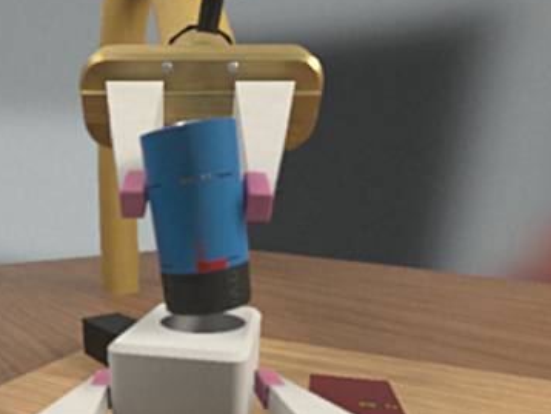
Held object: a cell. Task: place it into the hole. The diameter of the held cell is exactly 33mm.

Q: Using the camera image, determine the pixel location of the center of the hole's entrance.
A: (202, 321)
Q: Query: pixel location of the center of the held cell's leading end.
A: (208, 303)
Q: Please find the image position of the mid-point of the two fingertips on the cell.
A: (194, 207)
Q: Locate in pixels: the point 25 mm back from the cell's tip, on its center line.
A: (200, 237)
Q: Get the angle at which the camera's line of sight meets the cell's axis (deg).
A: 75
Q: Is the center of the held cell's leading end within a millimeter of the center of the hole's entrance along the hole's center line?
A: No
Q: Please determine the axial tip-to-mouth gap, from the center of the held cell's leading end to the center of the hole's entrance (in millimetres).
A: 8.0
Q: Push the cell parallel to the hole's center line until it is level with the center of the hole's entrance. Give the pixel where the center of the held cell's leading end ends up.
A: (208, 323)
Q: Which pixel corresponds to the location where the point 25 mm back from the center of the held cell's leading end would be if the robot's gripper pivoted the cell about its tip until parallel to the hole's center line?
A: (209, 236)
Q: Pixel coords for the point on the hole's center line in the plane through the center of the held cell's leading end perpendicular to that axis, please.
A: (202, 301)
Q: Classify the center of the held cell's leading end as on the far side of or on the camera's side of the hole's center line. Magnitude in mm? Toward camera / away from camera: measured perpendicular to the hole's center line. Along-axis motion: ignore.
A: Unclear from this view: somewhere between 6.0 mm to the camera's side and 4.0 mm to the far side. I'd look again from closer, or from another side.
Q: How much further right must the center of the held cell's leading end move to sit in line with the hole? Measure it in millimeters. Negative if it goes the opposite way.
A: -2.1
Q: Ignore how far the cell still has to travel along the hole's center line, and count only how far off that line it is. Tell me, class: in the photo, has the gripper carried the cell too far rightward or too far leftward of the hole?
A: It has carried it too far rightward.
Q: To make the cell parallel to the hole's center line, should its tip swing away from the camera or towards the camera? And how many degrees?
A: 2° towards
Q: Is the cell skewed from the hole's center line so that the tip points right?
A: Yes
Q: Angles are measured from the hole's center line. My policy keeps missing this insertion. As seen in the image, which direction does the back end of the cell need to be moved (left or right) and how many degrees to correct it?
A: Right, 8 degrees
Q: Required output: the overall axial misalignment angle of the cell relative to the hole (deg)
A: 8
